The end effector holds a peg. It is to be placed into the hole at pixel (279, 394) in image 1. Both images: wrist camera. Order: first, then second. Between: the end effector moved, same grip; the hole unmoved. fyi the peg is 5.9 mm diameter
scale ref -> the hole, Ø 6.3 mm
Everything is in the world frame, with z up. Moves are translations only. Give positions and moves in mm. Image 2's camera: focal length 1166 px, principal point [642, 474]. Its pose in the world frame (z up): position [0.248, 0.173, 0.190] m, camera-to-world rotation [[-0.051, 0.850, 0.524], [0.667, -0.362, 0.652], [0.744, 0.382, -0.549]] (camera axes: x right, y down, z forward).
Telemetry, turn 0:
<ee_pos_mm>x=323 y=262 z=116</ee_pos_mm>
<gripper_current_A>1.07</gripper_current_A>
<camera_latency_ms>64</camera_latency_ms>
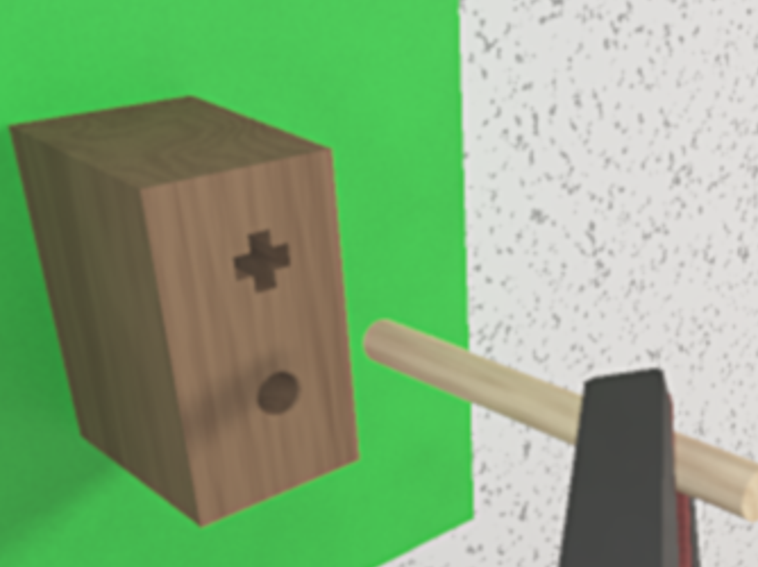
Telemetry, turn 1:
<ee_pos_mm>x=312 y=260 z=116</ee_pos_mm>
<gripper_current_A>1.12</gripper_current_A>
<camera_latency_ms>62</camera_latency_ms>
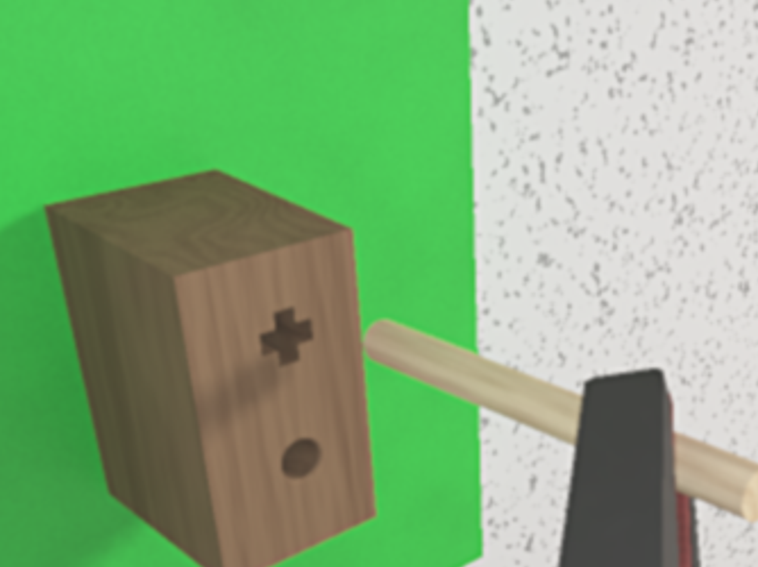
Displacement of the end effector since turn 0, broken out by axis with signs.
x=-11 y=-2 z=0
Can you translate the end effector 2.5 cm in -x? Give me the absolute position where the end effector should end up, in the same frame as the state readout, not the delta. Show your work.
Now at x=312 y=260 z=116
Move by x=-25 y=0 z=0
x: 312 - 25 = 287
y: 260 + 0 = 260
z: 116 + 0 = 116
Answer: x=287 y=260 z=116
